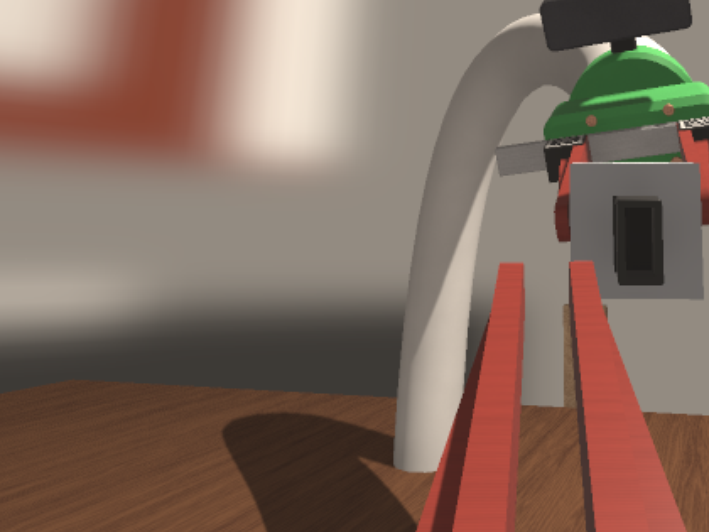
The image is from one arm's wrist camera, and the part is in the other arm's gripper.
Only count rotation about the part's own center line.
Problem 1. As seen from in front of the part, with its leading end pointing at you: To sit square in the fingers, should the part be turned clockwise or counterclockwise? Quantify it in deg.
7.4° counterclockwise
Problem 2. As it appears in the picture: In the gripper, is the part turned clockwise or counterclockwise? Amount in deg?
7.4° clockwise
